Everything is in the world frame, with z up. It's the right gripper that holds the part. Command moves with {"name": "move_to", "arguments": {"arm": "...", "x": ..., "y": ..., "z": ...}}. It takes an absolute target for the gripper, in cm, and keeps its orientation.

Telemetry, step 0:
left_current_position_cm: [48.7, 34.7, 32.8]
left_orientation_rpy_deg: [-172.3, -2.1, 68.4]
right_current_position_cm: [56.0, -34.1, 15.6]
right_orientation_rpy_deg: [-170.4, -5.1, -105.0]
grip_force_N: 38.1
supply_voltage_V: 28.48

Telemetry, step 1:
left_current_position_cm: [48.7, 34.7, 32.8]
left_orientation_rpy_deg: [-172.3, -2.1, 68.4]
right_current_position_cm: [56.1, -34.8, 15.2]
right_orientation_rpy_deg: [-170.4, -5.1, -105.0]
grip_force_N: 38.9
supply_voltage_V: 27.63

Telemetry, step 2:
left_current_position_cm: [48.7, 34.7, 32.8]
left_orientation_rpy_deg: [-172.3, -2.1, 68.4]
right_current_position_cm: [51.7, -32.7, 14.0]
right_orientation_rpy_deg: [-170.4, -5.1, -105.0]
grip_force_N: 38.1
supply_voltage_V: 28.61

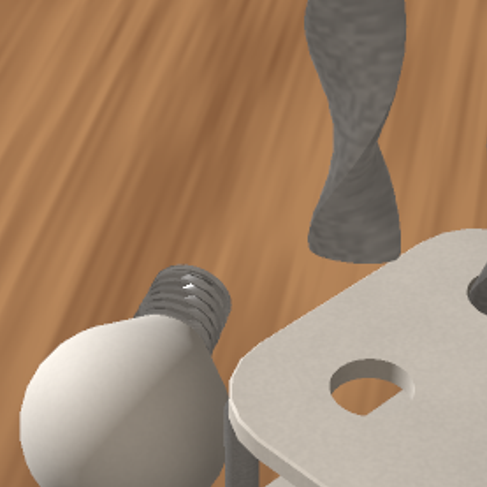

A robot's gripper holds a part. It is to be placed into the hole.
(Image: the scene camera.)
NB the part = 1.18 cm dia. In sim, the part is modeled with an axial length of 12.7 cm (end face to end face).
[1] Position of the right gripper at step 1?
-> [56.1, -34.8, 15.2]
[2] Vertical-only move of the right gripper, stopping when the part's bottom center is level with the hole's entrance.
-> {"name": "move_to", "arguments": {"arm": "right", "x": 51.7, "y": -32.7, "z": 11.2}}
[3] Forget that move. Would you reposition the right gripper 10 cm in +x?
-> {"name": "move_to", "arguments": {"arm": "right", "x": 61.7, "y": -32.7, "z": 14.0}}
